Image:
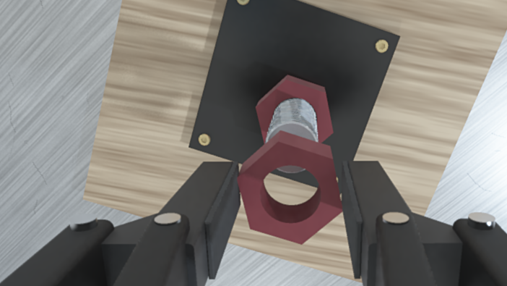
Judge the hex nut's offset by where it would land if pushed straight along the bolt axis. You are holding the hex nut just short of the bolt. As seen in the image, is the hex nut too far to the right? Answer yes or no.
Yes
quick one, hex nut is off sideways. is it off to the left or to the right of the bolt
to the right
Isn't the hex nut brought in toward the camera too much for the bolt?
No
